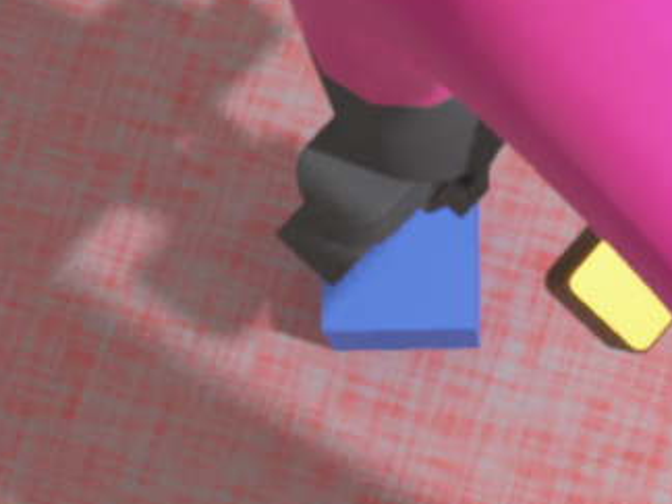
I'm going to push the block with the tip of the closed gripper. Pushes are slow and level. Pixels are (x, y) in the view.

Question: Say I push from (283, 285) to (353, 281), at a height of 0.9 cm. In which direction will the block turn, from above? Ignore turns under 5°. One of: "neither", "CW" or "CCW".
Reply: neither
